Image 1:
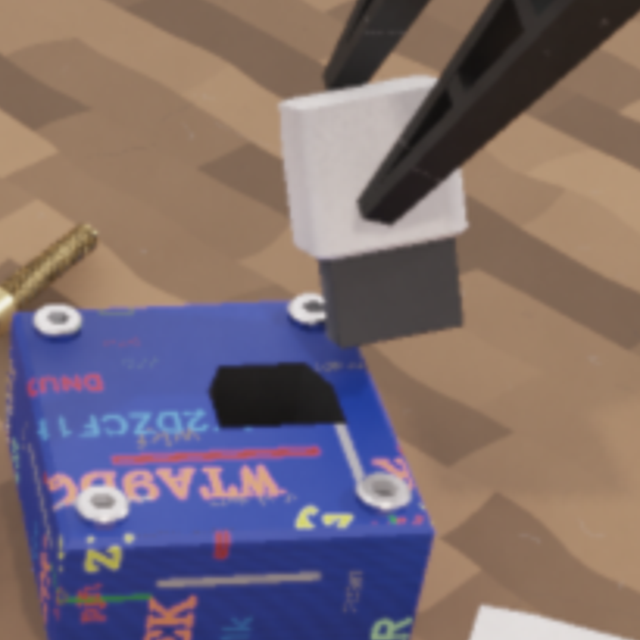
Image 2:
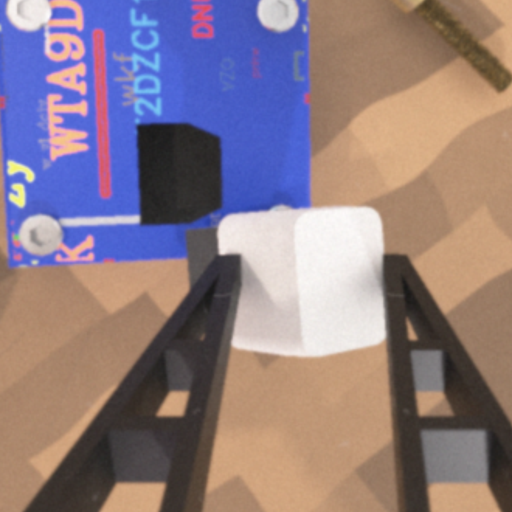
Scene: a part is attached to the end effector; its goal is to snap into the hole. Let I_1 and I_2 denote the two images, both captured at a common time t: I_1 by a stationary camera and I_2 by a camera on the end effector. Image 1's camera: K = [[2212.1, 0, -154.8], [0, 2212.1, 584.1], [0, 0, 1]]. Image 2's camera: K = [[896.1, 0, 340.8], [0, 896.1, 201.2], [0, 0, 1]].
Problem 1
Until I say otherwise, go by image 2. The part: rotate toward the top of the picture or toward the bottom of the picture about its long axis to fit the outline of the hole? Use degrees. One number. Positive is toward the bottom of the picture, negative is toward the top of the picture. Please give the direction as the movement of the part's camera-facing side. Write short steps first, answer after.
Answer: Across its tip, its midline runs from [219, 226] to [226, 325]
Matched to the hole, that would run from [219, 226] to [226, 325]
So it's rolled about 0°
Answer: 0
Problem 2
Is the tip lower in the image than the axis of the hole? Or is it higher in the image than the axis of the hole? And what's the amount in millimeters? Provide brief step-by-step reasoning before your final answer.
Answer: Tip at [223, 275], hole at [180, 173]
Gap along the axis ≈ 5.2 mm
Pushed straight in, it lands at [220, 269]
Its miss has a component of 96.9 px toward the bottom of the picture
Scale that way ≈ 5.87 px/mm
Offset = 96.9 / 5.87 = 16.5 mm
Answer: lower, 16.5 mm
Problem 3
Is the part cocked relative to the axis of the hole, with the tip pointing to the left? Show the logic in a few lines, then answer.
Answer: Tip at [223, 275]
30 mm back along its center line: [335, 279]
If it were straight, that would be at [242, 324]
The difference has a component of 97.6 px to the right
At about 7.31 px/mm, that's 97.6 / 7.31 = 13.4 mm
Its rear end leans asin(13.4 / 30) = 27° that way, so its tip points to the left
Answer: yes
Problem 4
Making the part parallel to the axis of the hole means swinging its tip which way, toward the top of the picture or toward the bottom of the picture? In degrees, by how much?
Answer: up, 9 degrees
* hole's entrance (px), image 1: [272, 394]
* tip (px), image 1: [389, 330]
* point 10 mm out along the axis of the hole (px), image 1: [282, 333]
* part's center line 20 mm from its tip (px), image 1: [372, 181]
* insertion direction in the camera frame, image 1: [0.00, 0.74, 0.67]
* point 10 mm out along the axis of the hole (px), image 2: [183, 180]
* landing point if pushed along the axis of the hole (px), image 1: [383, 361]
